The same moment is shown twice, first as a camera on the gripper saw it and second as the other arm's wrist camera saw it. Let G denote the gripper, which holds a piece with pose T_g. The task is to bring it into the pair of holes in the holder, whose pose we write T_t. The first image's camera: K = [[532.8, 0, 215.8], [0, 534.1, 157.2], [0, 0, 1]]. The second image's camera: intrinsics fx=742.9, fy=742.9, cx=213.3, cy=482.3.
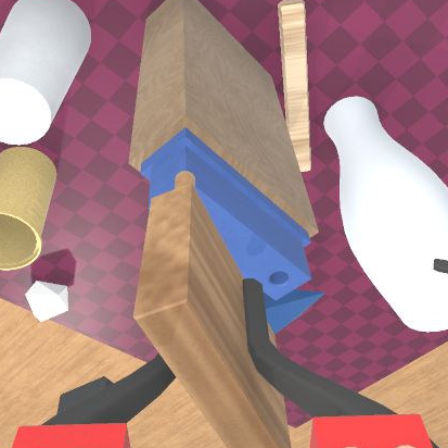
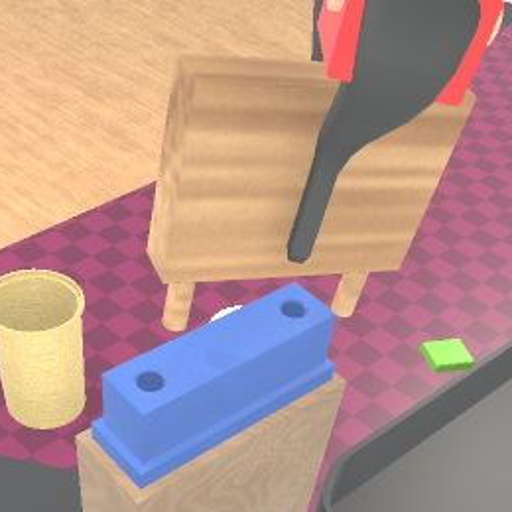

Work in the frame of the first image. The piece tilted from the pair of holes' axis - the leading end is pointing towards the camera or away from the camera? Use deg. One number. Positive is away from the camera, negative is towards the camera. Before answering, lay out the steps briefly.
If it were straight, the piece would be seen about 45° from end-on
It's seen about 38° from end-on
Its rear end leans 45 - 38 = 7° towards the camera, so its leading end points away from the camera
Final answer: 7
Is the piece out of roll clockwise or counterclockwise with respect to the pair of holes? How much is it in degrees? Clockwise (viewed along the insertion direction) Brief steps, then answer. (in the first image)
Across its leading end, its midline runs from (208, 238) to (225, 232)
Matched to the pair of holes, that would run from (210, 240) to (223, 230)
So it's rolled about 19° clockwise
Final answer: clockwise, 19°
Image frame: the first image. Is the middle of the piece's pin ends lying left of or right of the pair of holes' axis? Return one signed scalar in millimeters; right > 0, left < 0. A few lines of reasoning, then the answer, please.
Leading end at (217, 235), pair of holes at (235, 246)
Gap along the axis ≈ 2.7 mm
Pushed straight in, it lands at (216, 228)
Its miss has a component of 17.1 px left
Scale that way ≈ 3.66 px/mm
Offset = 17.1 / 3.66 = 4.7 mm
Final answer: -4.7
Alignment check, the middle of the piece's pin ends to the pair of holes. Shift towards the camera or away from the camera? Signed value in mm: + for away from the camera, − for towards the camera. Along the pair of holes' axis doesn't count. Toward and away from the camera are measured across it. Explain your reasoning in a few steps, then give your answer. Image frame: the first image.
The first image: leading end at (217, 235), pair of holes at (235, 246)
The second image: leading end at (261, 318), pair of holes at (226, 342)
Let g be the gap along the axis, d the offset away from the first image's camera, and s the offset to the right in the first image
s ≈ -4.7 mm
In the first image it looks -3.2 mm out along the axis: 0.72 g + 0.7 d + 0.02 s = -3.2
In the second image it looks 6.7 mm across the axis (right is positive): -0.99 d + 0.13 s = 6.7
Solving: g = 2.9 mm, d = -7.4 mm
Final answer: 7.4
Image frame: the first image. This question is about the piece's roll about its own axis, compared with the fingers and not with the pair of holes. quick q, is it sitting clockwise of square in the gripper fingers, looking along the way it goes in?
no
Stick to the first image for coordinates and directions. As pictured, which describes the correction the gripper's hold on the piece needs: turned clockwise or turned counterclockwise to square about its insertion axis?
It needs to be turned clockwise.
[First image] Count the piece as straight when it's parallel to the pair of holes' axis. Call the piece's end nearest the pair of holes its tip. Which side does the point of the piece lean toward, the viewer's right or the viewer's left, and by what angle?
The viewer's right, 2°
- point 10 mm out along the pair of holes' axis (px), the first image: (238, 273)
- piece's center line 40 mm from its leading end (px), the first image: (221, 360)
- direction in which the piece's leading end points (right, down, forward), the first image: [-0.02, -0.49, 0.87]
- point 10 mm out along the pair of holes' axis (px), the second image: (230, 303)
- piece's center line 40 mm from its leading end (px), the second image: (318, 131)
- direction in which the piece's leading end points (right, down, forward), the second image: [-0.20, 0.63, 0.75]
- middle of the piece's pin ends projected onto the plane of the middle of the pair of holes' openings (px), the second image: (259, 328)
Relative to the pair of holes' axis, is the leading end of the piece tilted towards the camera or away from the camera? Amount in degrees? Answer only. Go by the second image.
towards, 3°
